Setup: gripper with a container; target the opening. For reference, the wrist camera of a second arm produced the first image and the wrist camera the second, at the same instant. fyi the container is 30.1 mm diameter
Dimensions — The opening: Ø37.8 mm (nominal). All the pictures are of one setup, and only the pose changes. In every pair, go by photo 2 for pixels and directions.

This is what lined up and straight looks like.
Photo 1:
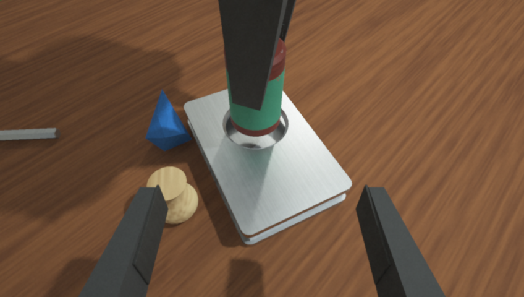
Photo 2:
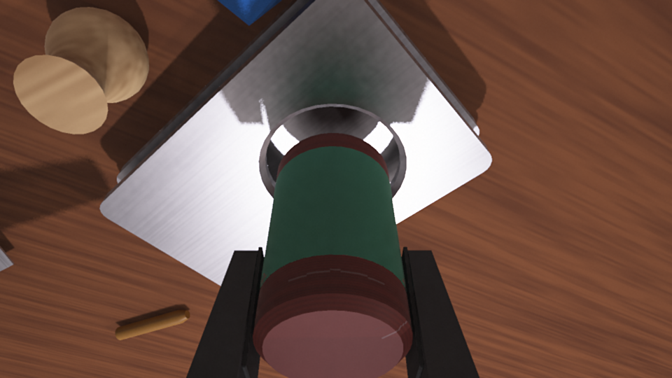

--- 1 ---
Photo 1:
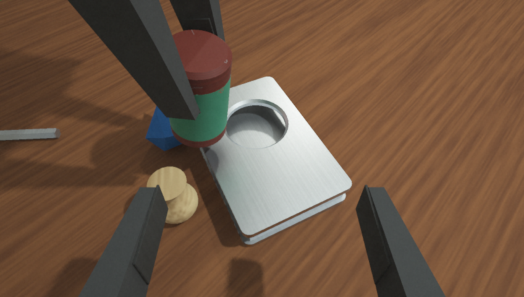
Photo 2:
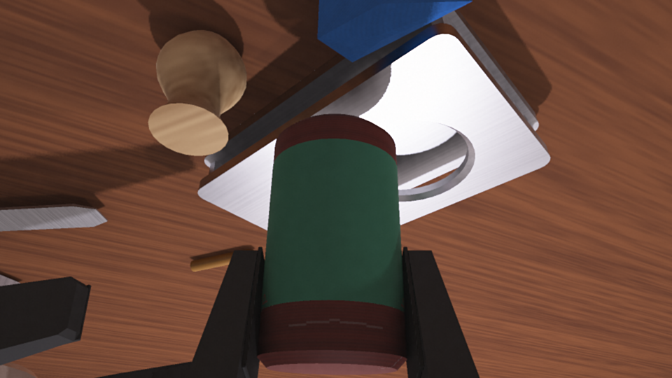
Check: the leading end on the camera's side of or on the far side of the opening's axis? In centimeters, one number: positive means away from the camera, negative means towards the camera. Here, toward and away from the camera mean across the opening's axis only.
-2.86
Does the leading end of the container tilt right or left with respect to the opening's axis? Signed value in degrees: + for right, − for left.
2
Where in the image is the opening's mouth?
(407, 166)
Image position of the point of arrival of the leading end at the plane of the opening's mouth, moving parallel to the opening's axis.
(335, 106)
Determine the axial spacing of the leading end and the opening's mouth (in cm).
1.31
